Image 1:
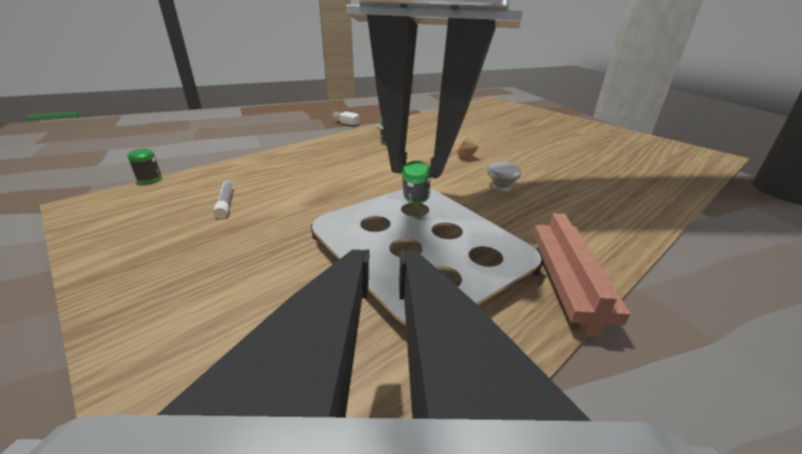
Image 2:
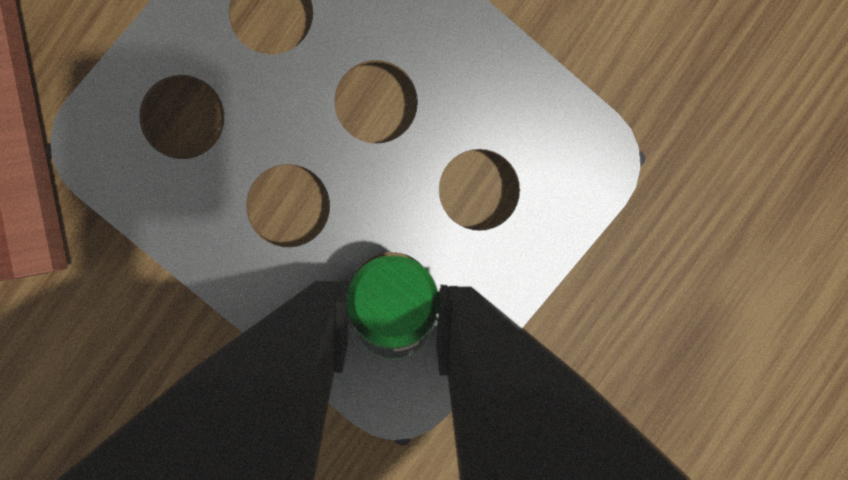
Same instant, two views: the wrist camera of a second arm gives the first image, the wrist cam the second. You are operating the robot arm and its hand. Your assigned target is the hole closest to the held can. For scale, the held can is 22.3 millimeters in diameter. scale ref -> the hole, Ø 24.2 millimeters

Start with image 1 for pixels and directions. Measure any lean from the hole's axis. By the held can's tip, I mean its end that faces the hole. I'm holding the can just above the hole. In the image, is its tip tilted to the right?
Yes
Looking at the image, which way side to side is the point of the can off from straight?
Right
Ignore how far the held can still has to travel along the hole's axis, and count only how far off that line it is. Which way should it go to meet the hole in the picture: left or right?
Left
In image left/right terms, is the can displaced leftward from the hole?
No
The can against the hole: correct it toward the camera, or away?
toward the camera
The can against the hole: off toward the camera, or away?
away
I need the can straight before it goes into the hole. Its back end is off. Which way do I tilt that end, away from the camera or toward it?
Away from the camera.
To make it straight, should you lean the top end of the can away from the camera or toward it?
away
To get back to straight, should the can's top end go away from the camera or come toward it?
Away
